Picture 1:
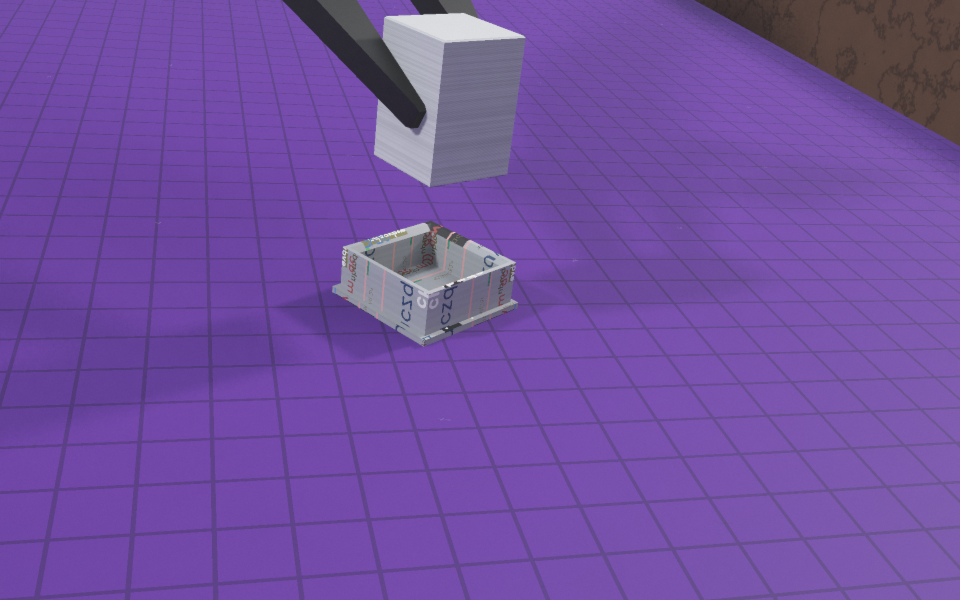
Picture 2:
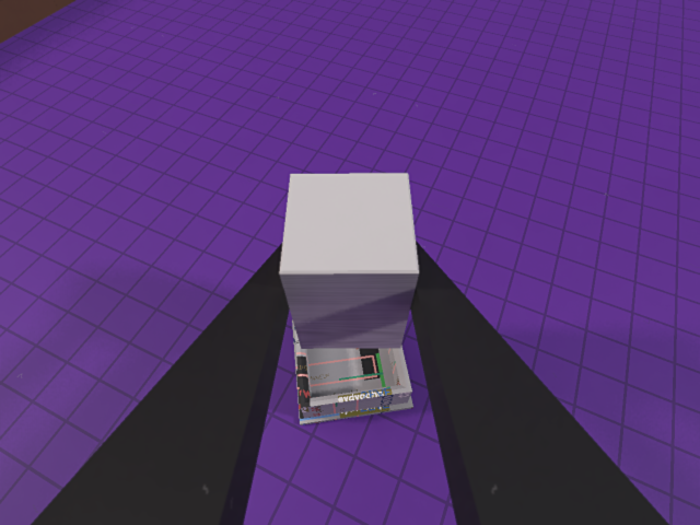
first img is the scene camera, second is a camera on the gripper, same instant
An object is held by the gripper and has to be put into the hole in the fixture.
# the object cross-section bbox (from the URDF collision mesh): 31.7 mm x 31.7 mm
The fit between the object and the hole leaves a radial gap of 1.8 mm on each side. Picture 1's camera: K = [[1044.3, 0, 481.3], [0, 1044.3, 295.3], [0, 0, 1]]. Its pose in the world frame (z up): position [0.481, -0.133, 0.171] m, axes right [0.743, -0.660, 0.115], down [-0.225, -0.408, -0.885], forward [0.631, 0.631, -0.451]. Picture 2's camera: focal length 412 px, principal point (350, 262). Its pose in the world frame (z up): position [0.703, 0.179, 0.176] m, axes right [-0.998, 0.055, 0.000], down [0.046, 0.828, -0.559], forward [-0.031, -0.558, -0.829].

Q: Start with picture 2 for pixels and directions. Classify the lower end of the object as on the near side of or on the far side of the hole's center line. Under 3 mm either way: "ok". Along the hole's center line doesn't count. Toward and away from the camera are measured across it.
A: ok

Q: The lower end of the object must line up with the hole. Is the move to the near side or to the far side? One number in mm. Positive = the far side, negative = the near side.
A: -1.4

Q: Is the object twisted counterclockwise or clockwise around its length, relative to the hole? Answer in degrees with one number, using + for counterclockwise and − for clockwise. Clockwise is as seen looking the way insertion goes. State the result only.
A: -8
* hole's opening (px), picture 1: (430, 254)
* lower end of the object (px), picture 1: (440, 165)
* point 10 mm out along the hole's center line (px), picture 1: (432, 228)
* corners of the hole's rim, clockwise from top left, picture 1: (358, 248), (431, 226), (501, 261), (429, 287)
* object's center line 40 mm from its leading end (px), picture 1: (452, 45)
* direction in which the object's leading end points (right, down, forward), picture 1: [-0.12, 0.89, 0.44]
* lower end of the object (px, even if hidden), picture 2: (350, 304)
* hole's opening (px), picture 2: (348, 346)
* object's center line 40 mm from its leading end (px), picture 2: (349, 233)
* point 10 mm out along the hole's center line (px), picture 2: (348, 336)
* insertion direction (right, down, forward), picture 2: [0.00, 0.56, 0.83]
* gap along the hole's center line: 33.4 mm
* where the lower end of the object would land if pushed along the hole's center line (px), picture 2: (350, 343)
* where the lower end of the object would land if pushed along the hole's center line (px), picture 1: (430, 256)
